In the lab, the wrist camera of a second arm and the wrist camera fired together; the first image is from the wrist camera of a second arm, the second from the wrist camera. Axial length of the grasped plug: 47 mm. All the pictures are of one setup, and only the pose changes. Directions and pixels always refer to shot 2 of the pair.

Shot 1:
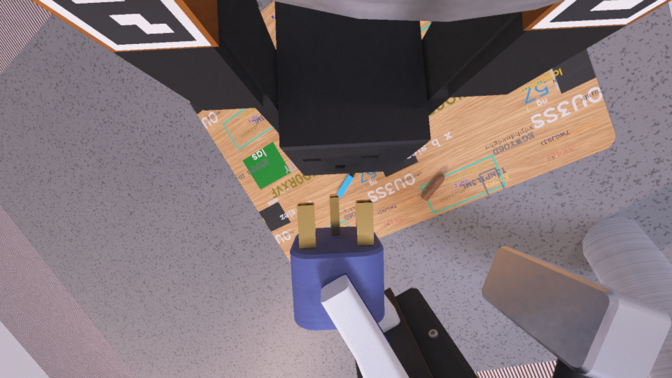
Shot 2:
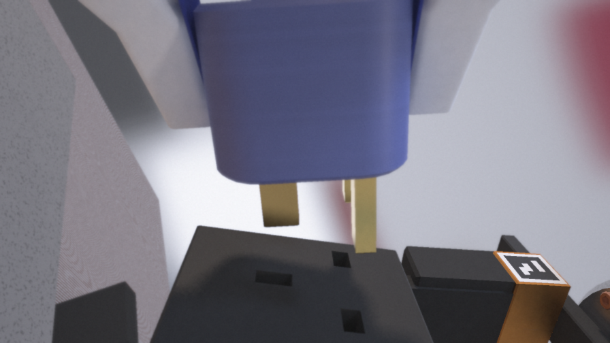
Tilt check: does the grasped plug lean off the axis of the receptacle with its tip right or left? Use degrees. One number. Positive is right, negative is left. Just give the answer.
+13
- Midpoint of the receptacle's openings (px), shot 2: [306, 282]
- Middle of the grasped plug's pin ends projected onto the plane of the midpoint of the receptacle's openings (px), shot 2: [304, 273]
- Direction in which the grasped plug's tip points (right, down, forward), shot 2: [0.06, 0.92, 0.38]

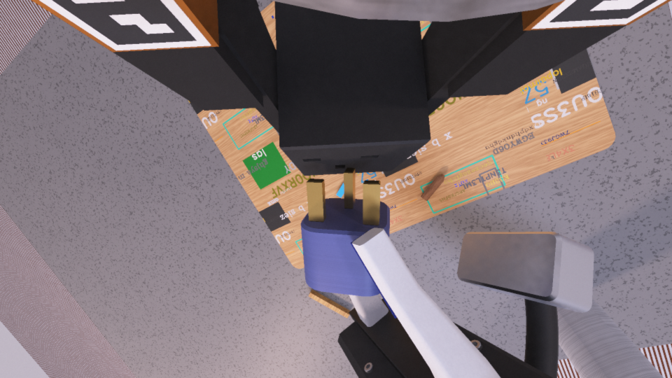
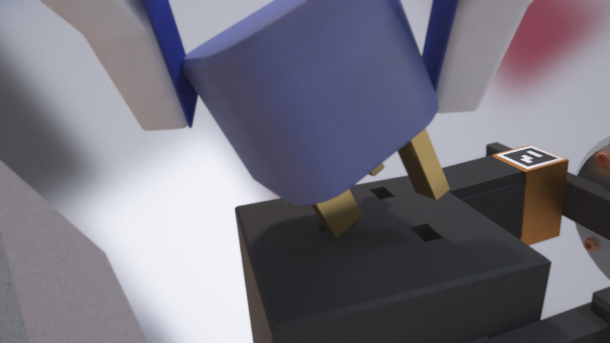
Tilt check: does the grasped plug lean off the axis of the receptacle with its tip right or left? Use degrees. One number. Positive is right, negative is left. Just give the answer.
+23
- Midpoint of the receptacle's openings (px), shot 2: [365, 217]
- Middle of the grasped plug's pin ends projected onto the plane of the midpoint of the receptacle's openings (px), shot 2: [370, 222]
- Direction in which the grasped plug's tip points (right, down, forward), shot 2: [0.45, 0.79, 0.42]

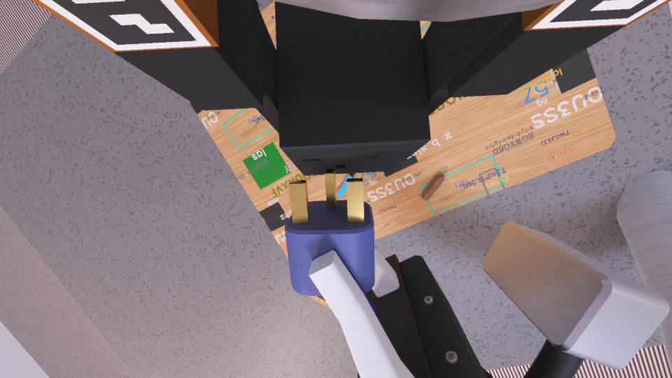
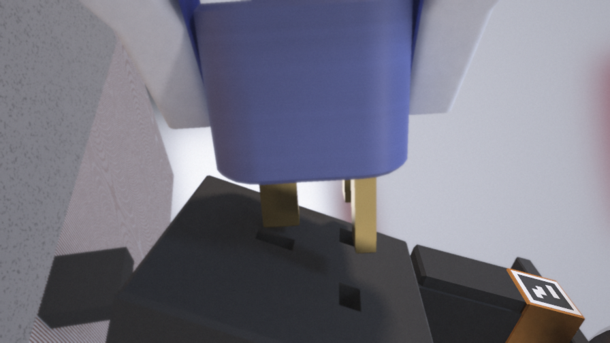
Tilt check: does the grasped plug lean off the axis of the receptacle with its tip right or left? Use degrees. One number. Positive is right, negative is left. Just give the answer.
+22
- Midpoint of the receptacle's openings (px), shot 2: [308, 250]
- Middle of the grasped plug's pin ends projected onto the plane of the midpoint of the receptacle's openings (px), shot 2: [308, 237]
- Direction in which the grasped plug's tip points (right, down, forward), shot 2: [0.06, 0.92, 0.38]

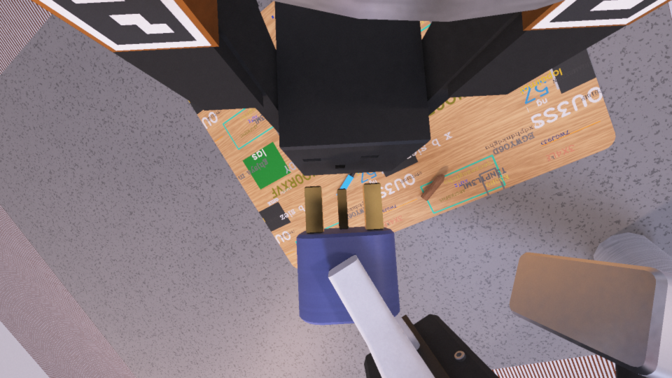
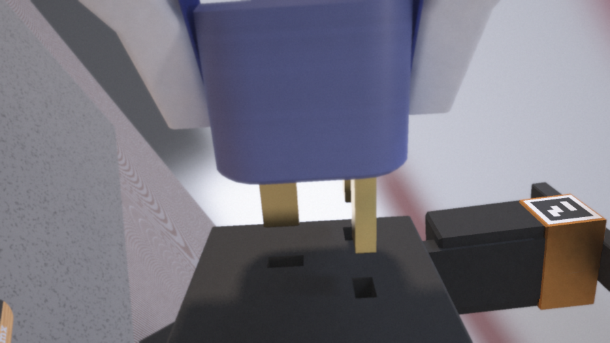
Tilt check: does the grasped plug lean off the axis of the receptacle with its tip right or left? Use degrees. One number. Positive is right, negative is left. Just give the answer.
0
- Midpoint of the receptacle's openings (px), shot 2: [317, 259]
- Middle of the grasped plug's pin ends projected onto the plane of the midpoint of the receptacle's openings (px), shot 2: [317, 259]
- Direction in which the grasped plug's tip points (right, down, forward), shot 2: [0.06, 0.92, 0.38]

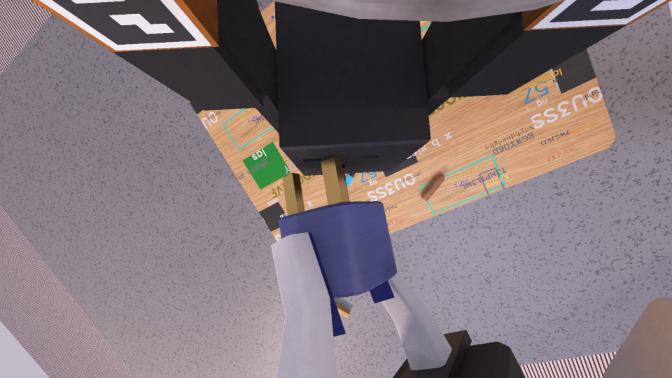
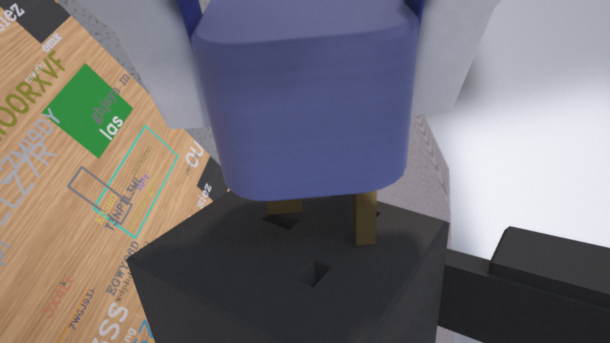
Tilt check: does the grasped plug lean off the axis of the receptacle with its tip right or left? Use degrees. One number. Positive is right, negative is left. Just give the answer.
+1
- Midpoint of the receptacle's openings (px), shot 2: [306, 229]
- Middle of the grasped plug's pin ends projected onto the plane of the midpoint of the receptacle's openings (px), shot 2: [317, 212]
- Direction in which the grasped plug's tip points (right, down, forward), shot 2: [0.07, 0.80, 0.60]

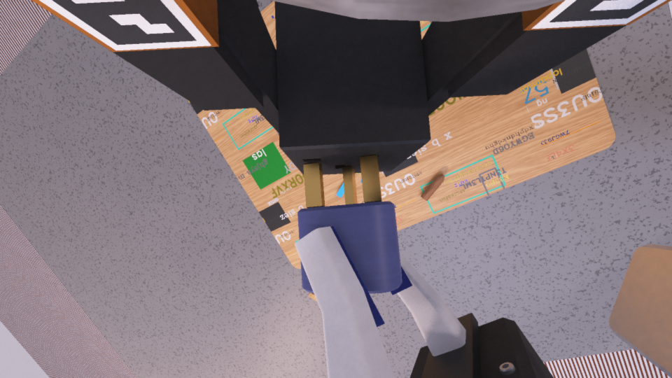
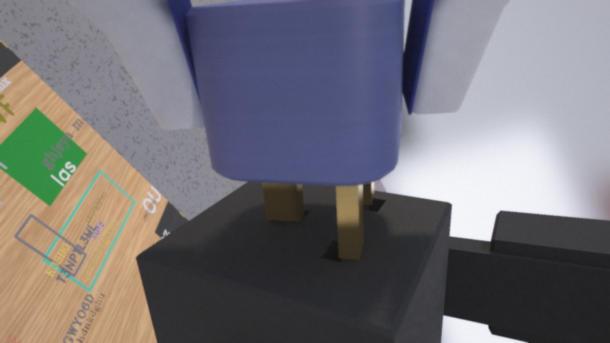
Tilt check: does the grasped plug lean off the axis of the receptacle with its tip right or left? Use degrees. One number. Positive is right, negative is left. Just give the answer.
0
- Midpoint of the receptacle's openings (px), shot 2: [318, 217]
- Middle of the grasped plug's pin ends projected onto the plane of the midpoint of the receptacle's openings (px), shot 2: [317, 222]
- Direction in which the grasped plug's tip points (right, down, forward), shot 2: [0.07, 0.91, 0.40]
